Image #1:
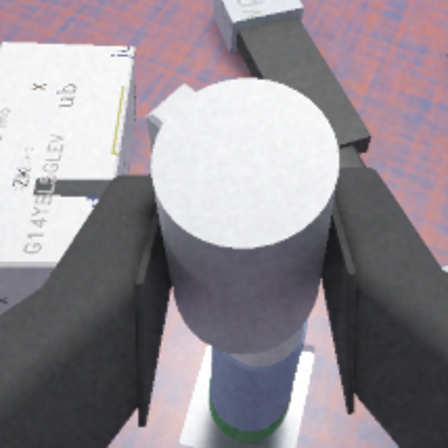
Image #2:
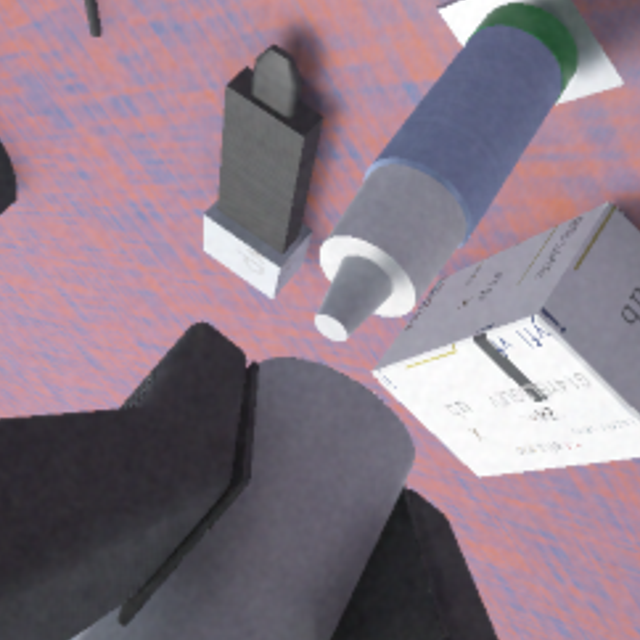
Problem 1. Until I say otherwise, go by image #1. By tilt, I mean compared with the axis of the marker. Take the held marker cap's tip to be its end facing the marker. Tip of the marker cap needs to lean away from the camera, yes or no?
No
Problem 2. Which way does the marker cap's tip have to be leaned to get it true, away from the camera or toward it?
Toward
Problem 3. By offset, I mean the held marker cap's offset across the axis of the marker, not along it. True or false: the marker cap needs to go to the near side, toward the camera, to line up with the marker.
False
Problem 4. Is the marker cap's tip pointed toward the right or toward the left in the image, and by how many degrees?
Toward the right, 2°
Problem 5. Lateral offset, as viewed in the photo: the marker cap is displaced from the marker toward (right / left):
Left
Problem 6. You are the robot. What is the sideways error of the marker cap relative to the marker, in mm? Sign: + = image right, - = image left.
-2.6 mm
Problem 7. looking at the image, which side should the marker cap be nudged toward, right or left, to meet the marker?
right
